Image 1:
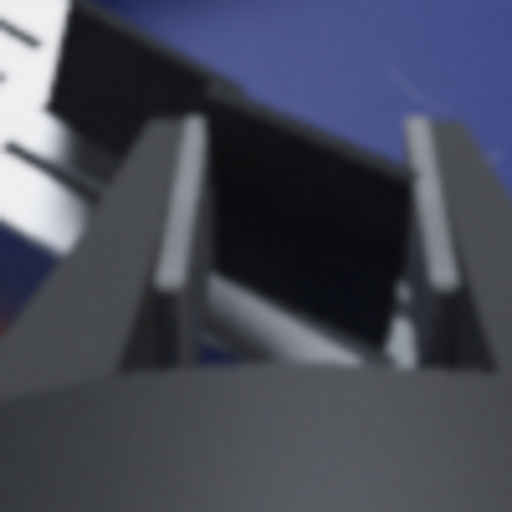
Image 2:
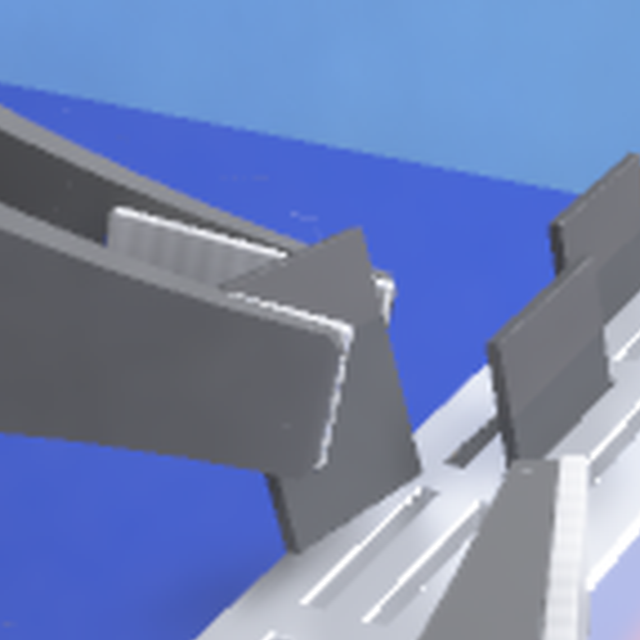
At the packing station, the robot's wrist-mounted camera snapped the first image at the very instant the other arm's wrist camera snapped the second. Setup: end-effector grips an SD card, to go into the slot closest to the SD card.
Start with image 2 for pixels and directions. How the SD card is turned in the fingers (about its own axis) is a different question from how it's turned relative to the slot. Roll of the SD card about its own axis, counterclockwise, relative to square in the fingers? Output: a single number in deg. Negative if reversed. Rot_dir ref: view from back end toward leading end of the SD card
-27.7

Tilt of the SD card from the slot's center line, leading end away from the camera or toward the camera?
toward

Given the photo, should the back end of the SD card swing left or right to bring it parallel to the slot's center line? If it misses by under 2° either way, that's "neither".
neither

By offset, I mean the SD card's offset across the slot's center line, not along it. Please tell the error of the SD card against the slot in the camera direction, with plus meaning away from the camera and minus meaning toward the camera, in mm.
+2.3 mm

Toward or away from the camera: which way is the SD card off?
Away from the camera
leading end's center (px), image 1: (296, 304)
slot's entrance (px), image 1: (303, 315)
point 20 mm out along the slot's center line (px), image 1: (353, 209)
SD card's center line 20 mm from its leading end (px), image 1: (304, 203)
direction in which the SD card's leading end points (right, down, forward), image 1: [-0.05, 0.63, 0.78]
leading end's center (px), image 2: (357, 512)
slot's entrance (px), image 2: (373, 545)
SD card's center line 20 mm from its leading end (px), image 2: (316, 355)
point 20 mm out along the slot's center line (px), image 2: (340, 405)
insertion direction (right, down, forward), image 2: [0.11, 0.82, 0.56]
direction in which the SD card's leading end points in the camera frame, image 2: [0.19, 0.92, 0.35]
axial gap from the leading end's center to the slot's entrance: 3.7 mm
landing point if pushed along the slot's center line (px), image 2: (363, 537)
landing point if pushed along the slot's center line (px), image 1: (288, 323)

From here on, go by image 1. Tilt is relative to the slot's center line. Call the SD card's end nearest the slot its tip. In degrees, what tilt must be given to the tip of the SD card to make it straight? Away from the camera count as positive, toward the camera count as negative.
-9.6°

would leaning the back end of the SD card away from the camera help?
yes

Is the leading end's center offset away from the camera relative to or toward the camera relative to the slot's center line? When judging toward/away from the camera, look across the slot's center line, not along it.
toward
